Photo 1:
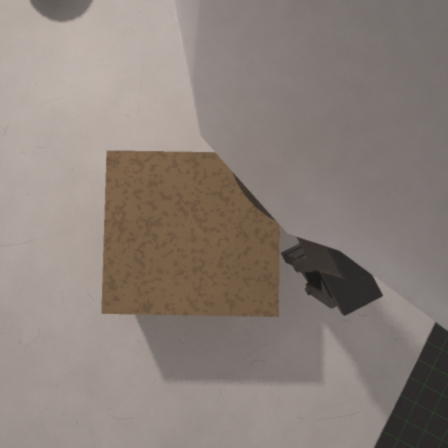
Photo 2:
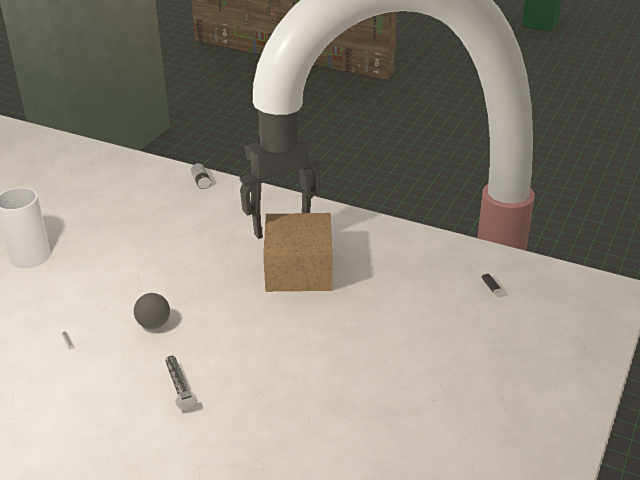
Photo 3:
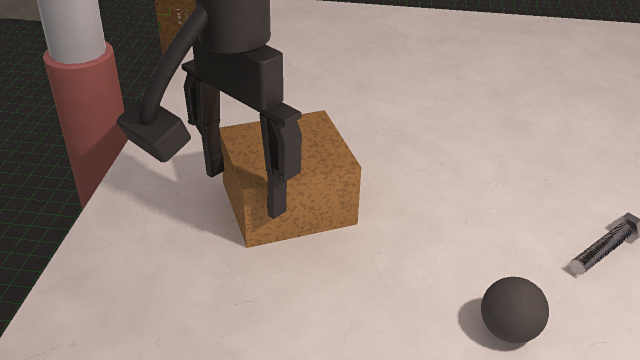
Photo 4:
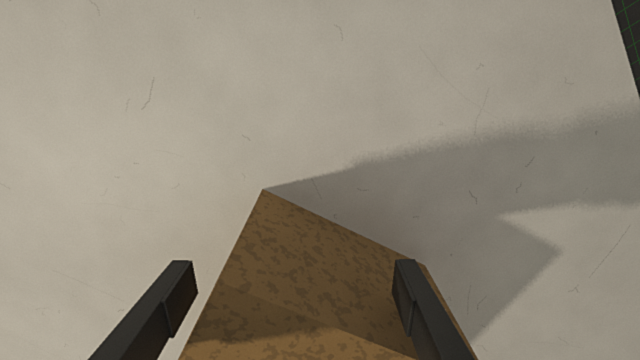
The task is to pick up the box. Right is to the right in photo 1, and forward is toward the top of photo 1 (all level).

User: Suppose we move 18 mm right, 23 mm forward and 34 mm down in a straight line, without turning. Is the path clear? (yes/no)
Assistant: yes
